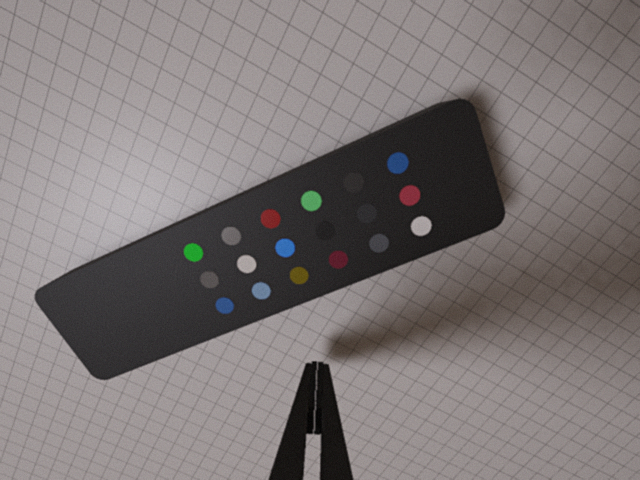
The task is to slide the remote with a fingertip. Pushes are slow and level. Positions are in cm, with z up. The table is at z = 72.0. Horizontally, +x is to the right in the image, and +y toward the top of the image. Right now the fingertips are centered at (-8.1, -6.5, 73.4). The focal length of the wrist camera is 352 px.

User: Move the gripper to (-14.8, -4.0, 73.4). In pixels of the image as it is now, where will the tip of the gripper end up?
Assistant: (156, 321)

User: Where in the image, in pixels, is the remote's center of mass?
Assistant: (260, 251)

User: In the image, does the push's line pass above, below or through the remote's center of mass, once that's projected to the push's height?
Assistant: Below it

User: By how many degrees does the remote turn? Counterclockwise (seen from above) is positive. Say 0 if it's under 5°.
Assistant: -13
